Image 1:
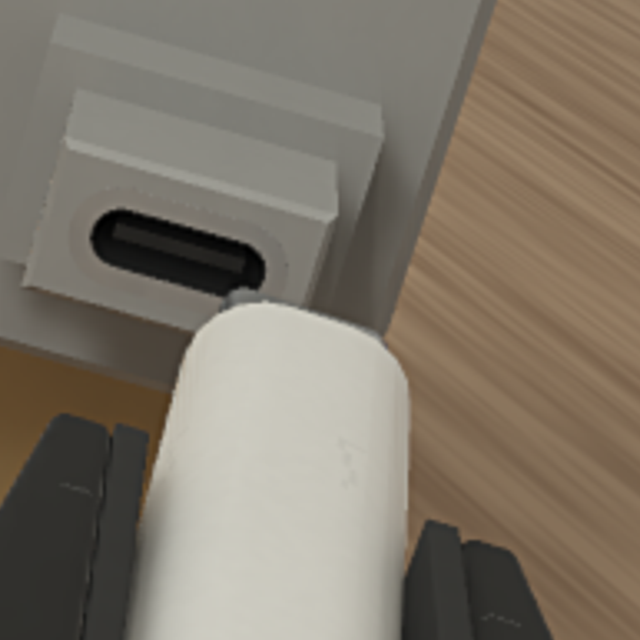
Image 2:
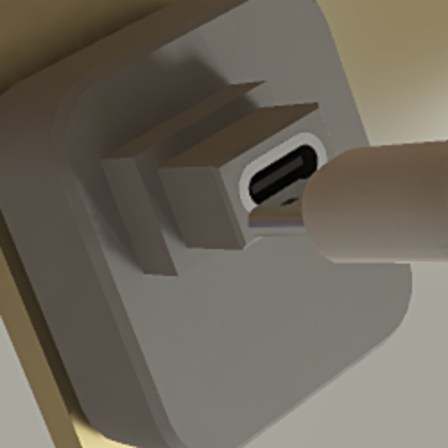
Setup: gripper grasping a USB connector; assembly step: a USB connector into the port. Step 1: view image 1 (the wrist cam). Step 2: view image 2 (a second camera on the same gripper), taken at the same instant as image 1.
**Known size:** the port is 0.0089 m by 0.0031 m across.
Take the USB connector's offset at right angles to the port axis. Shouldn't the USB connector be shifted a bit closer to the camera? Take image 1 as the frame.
Yes

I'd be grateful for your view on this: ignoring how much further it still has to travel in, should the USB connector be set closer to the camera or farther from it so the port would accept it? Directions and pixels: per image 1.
closer

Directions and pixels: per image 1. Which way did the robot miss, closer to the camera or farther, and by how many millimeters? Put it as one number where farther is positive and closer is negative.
+1.3 mm

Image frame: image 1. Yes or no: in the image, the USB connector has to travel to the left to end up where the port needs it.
Yes

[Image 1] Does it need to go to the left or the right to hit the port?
left

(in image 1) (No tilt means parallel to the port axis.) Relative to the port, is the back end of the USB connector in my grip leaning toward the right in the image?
No
